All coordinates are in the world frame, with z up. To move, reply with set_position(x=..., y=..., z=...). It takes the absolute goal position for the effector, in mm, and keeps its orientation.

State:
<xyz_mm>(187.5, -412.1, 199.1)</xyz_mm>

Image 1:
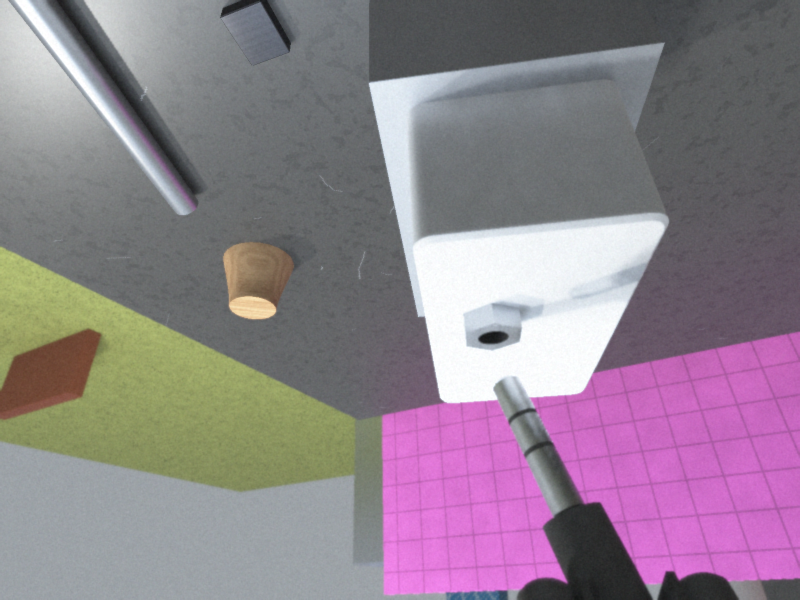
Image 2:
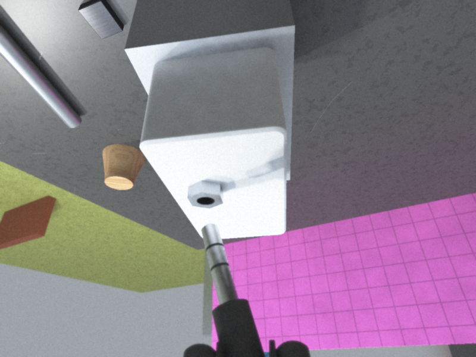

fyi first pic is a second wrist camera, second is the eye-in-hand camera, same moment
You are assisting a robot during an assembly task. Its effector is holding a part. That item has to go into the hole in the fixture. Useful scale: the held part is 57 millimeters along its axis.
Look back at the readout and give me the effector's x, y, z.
(187.5, -412.1, 199.1)
